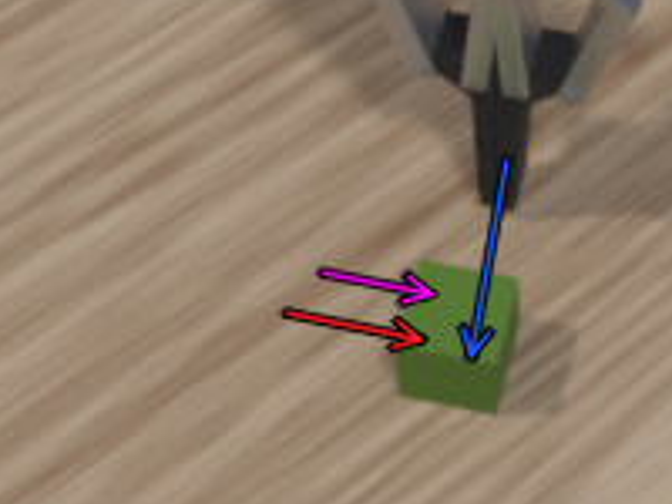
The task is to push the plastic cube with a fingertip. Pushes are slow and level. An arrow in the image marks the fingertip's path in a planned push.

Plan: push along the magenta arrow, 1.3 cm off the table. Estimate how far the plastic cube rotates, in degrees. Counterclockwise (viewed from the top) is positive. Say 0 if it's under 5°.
-9

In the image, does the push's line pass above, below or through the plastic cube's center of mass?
Above it

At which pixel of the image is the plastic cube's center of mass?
(458, 337)

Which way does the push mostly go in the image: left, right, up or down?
right

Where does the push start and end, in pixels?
From (322, 272) to (431, 293)
